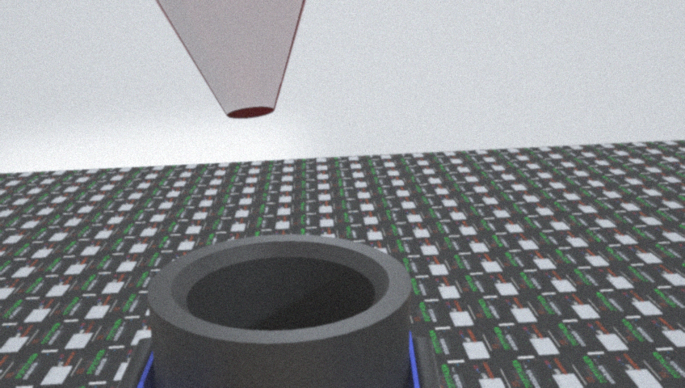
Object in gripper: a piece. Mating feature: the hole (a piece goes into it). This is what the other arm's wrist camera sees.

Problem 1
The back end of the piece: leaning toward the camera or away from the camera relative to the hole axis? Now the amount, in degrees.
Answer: toward, 3°
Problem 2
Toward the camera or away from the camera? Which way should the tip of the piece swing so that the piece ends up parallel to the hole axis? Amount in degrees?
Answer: toward, 3°
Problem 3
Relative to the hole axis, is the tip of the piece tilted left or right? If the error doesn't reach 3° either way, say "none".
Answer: right
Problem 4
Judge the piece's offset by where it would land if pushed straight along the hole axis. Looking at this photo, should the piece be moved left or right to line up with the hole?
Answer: It should be moved right.
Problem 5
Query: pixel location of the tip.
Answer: (250, 112)
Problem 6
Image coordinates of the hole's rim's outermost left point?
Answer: (186, 283)
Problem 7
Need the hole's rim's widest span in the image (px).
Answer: 189 px
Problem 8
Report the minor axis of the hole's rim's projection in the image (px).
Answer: 77 px
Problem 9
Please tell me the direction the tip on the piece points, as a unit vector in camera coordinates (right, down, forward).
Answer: [0.09, 0.93, 0.35]
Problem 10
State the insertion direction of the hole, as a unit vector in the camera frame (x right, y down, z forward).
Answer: [0.00, 0.96, 0.29]
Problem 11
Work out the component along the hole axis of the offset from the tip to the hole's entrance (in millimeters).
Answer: 24 mm
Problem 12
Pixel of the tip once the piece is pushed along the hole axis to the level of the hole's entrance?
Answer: (257, 278)
